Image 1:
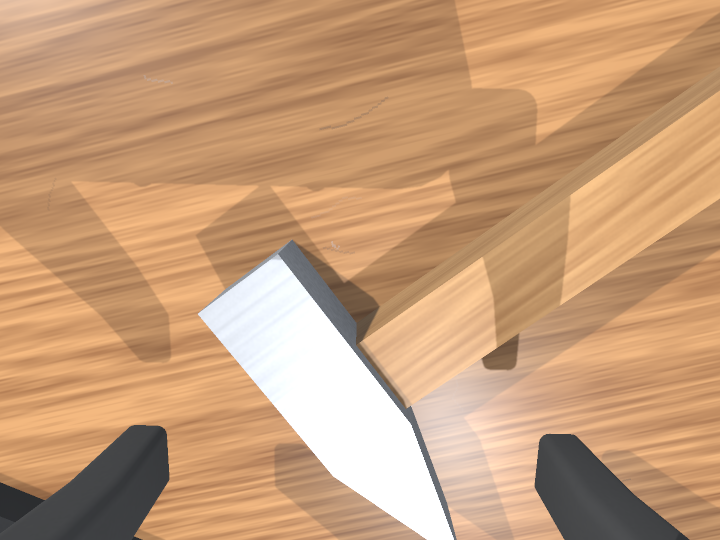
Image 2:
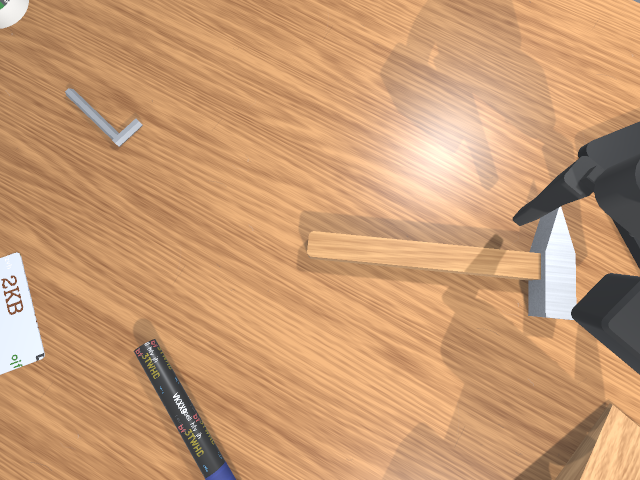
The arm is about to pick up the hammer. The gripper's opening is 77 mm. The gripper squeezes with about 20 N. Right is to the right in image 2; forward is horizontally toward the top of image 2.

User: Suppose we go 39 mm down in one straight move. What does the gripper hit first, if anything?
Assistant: The table
